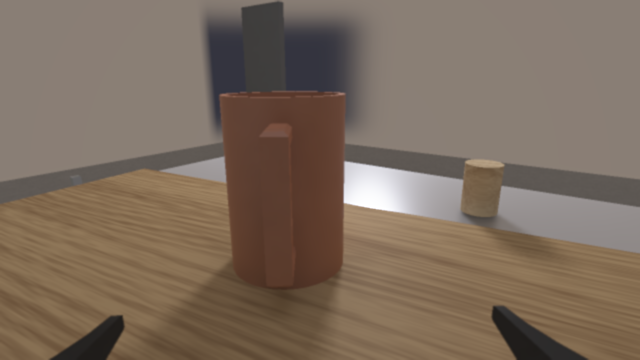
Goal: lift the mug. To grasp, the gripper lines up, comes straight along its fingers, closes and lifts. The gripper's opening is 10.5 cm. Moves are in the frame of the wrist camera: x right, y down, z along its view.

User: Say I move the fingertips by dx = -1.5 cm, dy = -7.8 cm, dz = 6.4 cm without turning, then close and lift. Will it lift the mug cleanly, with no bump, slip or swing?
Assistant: No.

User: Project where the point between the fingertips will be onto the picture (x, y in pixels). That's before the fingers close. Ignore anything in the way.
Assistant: (281, 95)

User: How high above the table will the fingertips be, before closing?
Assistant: 10.3 cm

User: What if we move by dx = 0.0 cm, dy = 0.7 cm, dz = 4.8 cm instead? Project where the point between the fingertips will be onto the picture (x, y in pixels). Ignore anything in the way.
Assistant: (313, 289)

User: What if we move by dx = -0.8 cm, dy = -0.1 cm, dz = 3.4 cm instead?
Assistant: (291, 278)
